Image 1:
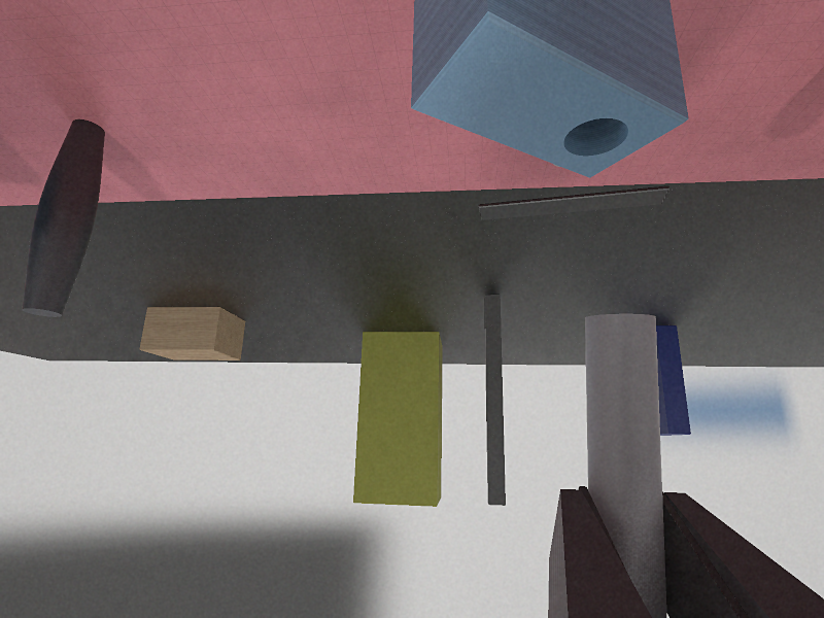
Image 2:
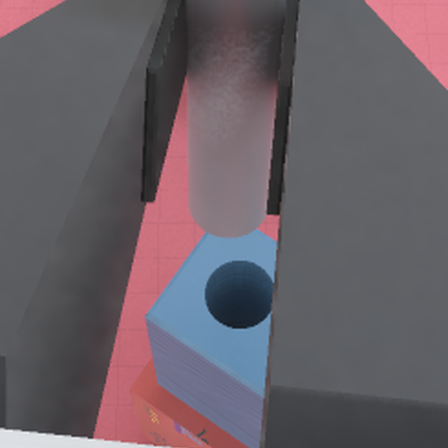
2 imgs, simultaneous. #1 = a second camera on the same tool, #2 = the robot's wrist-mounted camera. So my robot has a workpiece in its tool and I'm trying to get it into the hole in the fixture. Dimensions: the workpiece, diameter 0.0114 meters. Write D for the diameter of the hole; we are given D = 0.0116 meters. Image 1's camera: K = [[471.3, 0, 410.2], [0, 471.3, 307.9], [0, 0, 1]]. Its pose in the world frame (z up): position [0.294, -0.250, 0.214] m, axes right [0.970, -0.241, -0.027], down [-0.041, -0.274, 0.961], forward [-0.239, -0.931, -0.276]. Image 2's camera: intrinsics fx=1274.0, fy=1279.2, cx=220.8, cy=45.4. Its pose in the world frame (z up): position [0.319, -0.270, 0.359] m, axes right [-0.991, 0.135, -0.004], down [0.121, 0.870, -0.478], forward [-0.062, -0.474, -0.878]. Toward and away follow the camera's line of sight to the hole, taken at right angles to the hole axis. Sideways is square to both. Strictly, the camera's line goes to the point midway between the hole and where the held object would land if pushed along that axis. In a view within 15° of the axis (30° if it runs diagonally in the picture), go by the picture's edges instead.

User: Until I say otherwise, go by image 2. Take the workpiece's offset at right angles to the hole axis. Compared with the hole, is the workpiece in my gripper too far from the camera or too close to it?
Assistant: It's too far from the camera.
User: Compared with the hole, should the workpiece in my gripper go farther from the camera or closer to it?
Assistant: It should go closer to the camera.
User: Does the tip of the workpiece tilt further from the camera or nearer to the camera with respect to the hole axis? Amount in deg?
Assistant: Nearer, 8.7 degrees
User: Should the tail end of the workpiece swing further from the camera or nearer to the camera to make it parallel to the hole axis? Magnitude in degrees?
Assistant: Nearer, 8.7 degrees
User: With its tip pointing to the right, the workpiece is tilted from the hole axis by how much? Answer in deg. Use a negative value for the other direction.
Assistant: -0.8
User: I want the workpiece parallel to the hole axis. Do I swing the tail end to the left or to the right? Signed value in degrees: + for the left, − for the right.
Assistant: 0.8
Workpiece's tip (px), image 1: x=619, y=317
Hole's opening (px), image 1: x=595, y=138
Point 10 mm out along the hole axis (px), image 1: x=599, y=184
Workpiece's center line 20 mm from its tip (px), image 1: x=622, y=434
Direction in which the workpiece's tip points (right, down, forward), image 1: [0.03, -0.99, 0.13]
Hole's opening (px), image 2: x=239, y=294
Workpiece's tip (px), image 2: x=228, y=202
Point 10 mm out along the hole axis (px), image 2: x=240, y=274
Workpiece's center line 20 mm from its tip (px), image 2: x=231, y=122
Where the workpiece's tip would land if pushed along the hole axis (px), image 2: x=228, y=281
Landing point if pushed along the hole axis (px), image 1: x=602, y=144
